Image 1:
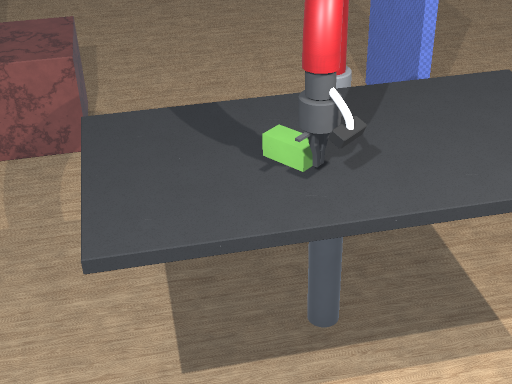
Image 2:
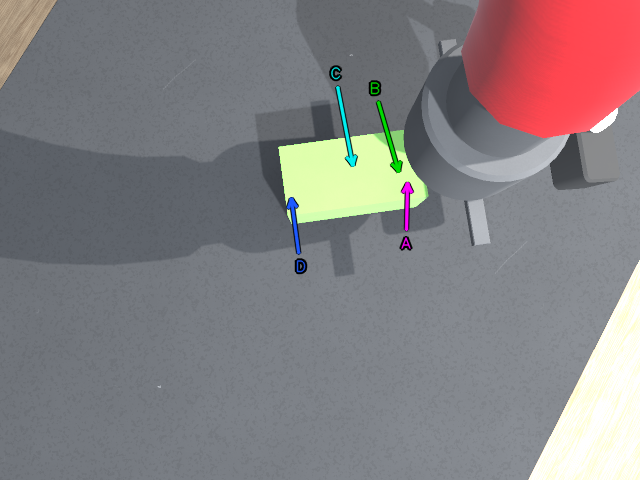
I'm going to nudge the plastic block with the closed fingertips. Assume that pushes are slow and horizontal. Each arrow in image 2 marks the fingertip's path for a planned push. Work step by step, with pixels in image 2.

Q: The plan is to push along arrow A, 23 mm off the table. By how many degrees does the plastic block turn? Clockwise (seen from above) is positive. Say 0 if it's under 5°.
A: Center of mass: (351, 178)
Path: (406, 229) to (407, 183)
Looking along the push, its line passes 41 mm right of the center of mass.
Pushing on the right turns it counterclockwise.
Answer: -25
